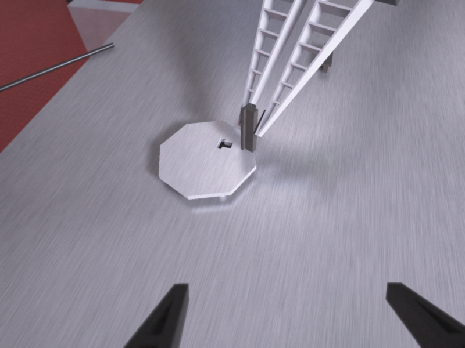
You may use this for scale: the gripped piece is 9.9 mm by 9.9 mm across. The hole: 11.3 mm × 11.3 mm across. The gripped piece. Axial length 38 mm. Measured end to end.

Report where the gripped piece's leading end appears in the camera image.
[249, 148]
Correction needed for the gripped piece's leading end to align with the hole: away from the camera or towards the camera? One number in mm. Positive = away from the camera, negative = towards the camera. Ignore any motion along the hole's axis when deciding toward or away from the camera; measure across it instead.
6.3
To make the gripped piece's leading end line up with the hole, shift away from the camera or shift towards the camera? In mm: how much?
Away, 6.3 mm
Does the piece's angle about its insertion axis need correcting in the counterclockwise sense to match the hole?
Yes.
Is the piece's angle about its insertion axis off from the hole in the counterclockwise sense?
No.
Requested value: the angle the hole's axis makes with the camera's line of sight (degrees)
42°
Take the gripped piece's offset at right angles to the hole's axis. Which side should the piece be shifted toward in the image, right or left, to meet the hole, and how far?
Left, 19.1 mm
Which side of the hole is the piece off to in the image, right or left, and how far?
Right, 19.1 mm
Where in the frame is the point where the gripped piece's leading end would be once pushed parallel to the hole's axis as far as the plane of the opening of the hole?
[249, 149]
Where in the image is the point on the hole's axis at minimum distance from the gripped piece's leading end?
[225, 143]
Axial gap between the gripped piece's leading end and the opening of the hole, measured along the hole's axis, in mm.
0.8 mm
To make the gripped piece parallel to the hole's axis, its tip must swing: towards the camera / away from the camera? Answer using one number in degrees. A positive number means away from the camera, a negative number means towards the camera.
5
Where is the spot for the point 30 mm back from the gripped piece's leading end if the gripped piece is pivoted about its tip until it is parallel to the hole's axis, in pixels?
[249, 120]
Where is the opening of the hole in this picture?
[225, 144]
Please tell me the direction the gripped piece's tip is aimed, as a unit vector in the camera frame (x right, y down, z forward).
[0.01, 0.68, 0.73]
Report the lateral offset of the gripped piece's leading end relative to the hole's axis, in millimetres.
20.1 mm
